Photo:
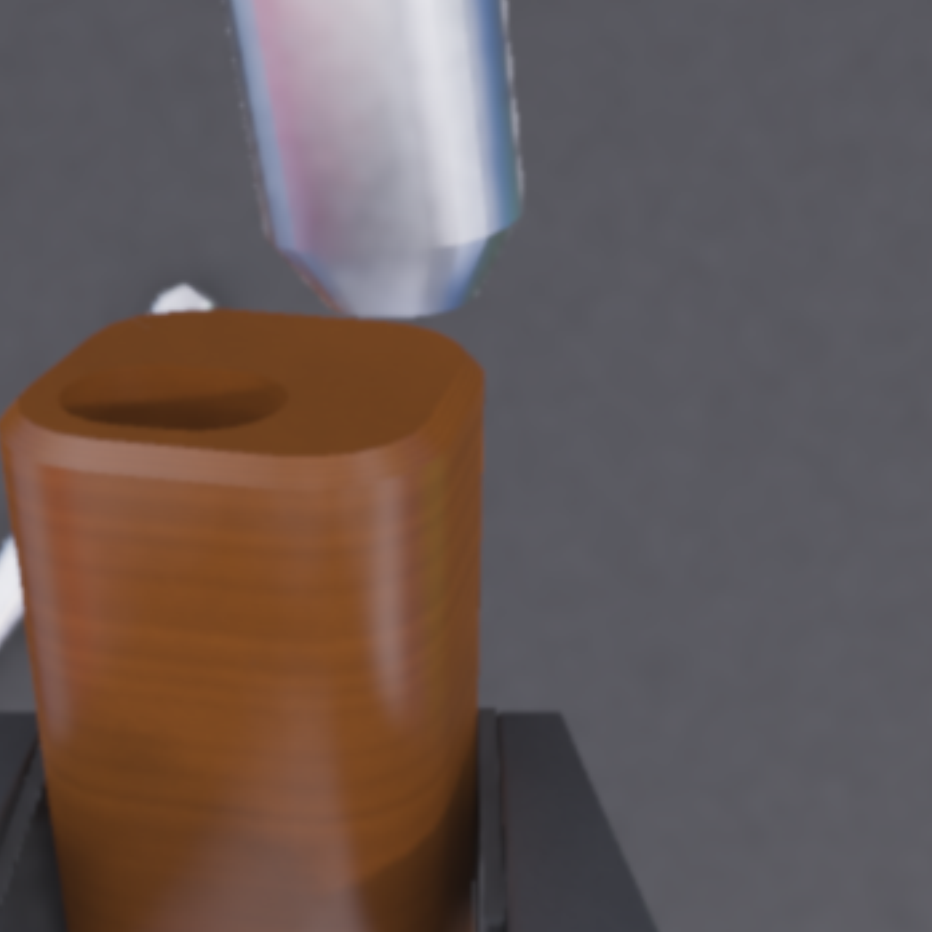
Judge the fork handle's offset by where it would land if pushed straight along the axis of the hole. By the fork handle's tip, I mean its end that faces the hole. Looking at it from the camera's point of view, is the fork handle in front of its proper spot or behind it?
front

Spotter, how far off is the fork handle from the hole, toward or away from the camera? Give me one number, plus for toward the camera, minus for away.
+15.9 mm

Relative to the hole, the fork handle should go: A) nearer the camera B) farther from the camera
B

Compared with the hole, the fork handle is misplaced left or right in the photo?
Right

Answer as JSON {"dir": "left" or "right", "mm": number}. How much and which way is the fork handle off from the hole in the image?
{"dir": "right", "mm": 13.1}

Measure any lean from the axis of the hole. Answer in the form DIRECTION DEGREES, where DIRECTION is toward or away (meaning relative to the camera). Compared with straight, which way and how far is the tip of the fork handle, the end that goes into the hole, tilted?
away 2

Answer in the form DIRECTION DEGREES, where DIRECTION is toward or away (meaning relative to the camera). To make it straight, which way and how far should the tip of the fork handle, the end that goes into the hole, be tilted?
toward 2

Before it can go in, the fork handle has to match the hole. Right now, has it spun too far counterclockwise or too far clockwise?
clockwise

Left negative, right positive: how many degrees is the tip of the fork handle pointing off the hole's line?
7°

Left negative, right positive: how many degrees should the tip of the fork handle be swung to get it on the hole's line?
-7°

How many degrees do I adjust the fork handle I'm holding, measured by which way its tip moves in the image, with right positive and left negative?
-7°
